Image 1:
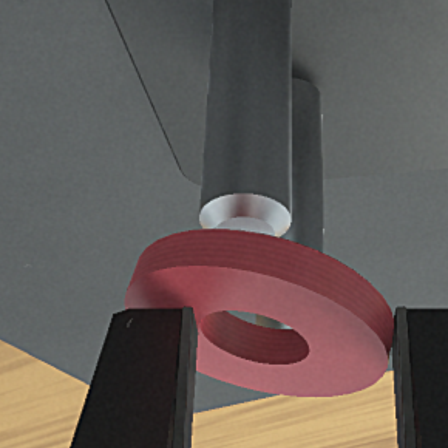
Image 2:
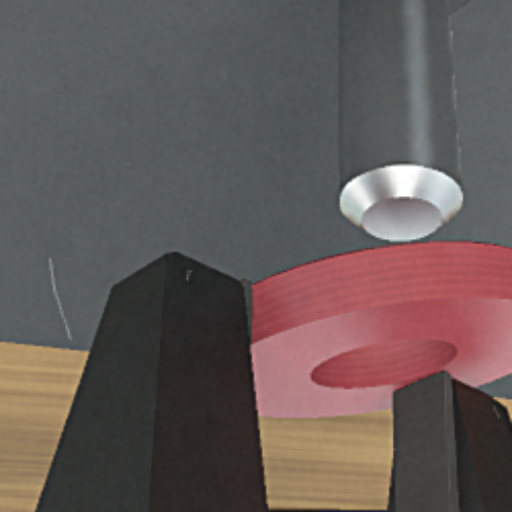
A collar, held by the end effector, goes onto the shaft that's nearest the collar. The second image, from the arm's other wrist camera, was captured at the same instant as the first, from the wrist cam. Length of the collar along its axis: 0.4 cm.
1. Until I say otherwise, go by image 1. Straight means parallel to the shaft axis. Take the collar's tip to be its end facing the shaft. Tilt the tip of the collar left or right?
Left
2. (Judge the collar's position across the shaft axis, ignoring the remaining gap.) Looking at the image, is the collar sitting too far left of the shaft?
No
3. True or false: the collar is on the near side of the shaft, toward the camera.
True
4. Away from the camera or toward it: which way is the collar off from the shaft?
toward
